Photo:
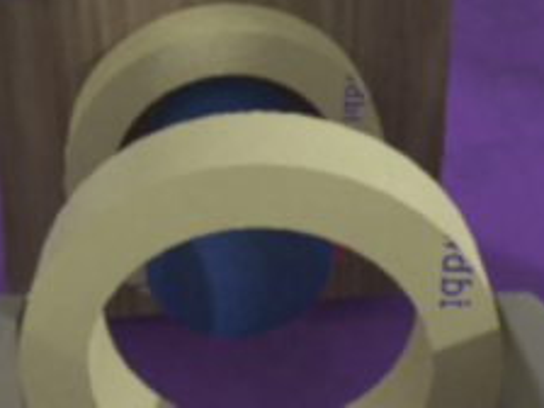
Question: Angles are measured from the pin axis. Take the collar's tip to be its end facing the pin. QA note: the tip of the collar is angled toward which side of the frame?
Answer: Right
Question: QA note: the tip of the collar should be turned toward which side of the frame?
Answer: Left
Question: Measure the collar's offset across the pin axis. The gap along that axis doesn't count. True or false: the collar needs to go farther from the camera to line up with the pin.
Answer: True
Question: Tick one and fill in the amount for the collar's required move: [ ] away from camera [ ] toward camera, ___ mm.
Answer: Away from camera, 11.4 mm
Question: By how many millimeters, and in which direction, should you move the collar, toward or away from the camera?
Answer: 11.4 mm away from the camera
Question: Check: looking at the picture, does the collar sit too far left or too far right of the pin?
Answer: Too far right
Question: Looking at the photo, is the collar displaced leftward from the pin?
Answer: No
